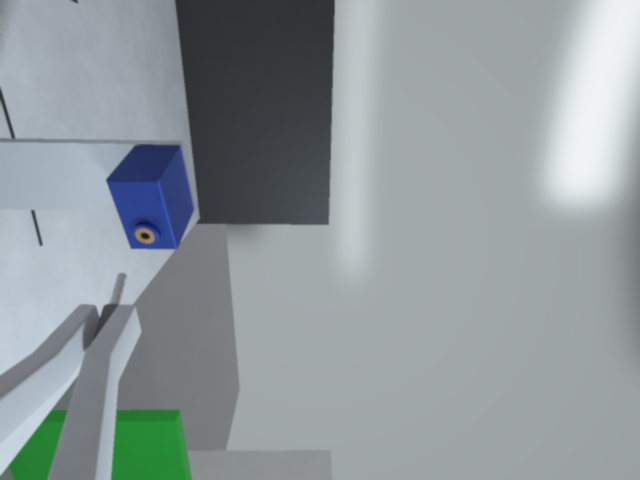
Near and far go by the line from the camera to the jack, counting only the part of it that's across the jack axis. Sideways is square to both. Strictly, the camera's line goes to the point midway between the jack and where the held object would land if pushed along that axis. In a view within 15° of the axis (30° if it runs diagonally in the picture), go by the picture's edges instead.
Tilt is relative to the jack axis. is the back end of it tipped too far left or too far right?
right
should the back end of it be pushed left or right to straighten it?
left
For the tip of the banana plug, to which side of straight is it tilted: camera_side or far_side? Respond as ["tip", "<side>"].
["tip", "camera_side"]
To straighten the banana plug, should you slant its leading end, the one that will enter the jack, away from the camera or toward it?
away
